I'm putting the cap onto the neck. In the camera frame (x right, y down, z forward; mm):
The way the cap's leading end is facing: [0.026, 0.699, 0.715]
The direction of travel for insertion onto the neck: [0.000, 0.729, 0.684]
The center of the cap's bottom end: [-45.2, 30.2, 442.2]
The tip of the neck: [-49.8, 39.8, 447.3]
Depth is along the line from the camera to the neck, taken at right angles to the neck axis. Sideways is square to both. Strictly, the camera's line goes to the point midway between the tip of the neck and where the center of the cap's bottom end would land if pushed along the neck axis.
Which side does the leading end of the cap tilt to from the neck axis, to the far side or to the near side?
far side
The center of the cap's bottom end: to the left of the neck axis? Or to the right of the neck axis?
right
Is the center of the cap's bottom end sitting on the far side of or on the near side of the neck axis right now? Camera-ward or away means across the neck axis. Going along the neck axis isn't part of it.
far side
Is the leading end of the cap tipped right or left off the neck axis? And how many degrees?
2 deg right
